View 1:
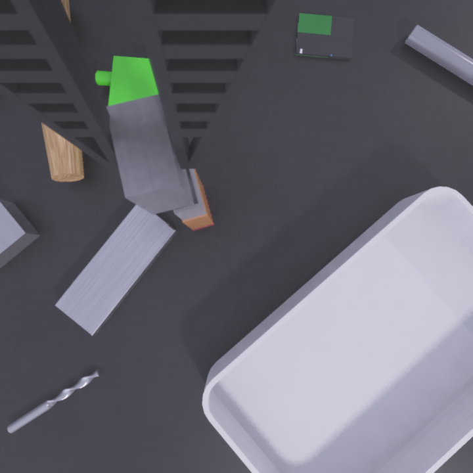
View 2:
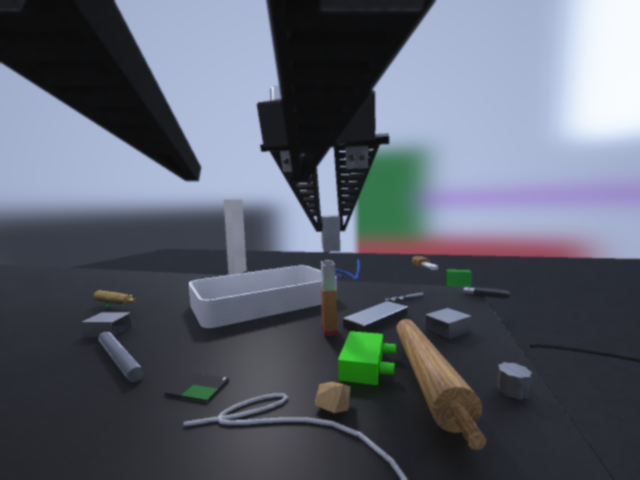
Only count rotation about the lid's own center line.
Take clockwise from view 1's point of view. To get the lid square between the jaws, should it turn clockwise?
Yes
